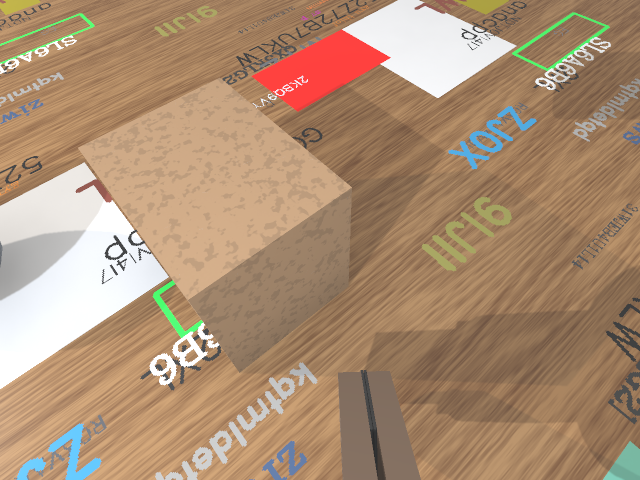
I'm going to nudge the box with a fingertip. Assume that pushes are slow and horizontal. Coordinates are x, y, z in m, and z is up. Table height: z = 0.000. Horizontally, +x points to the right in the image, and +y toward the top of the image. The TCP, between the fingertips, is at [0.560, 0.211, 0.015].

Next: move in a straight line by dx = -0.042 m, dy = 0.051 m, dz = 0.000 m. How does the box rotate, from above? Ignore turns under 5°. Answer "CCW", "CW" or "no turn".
no turn

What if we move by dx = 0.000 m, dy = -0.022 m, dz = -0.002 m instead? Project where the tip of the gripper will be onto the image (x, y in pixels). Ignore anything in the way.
[367, 453]

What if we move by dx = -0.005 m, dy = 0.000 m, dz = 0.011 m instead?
[352, 386]

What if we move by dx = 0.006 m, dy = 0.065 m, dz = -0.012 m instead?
[367, 272]
